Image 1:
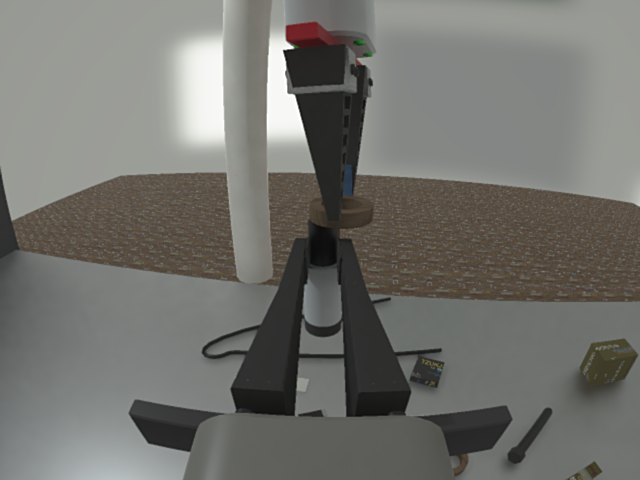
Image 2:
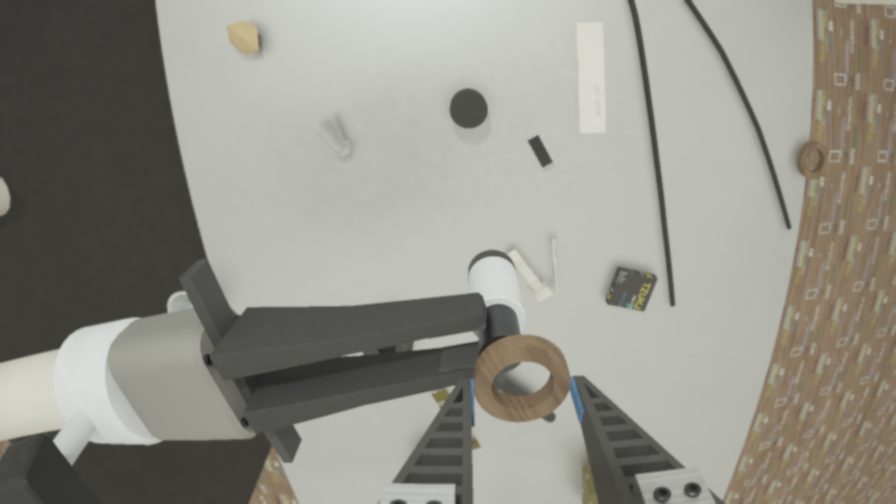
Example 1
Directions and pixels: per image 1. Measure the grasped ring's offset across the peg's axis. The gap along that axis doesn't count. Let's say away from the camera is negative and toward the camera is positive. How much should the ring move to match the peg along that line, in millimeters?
+5.0 mm
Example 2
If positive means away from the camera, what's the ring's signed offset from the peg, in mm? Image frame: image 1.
+5.0 mm
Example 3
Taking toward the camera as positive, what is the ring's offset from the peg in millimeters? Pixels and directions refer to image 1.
-5.0 mm
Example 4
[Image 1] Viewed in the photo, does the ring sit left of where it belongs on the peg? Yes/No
No
